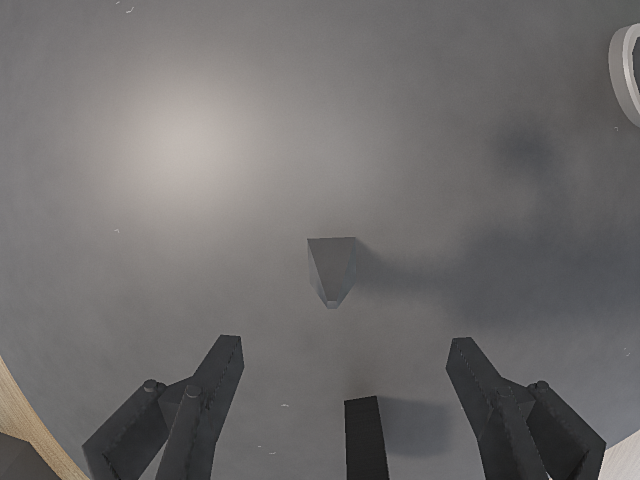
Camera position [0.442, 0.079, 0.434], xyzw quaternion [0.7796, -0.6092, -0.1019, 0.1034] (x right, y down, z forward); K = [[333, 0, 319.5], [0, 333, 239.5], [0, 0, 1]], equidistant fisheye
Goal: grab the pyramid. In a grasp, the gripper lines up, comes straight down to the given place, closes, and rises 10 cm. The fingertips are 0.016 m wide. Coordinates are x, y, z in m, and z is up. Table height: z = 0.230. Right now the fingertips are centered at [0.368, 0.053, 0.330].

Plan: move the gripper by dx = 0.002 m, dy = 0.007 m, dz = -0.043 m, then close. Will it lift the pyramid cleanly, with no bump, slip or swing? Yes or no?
Yes

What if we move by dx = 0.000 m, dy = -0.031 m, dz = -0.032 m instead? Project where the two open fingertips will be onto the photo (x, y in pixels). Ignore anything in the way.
[322, 329] and [482, 326]

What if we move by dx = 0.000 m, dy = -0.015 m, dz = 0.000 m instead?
[279, 361] and [478, 358]

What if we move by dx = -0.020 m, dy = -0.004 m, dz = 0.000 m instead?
[247, 390] and [438, 391]

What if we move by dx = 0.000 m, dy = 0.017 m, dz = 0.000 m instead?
[202, 341] and [410, 348]
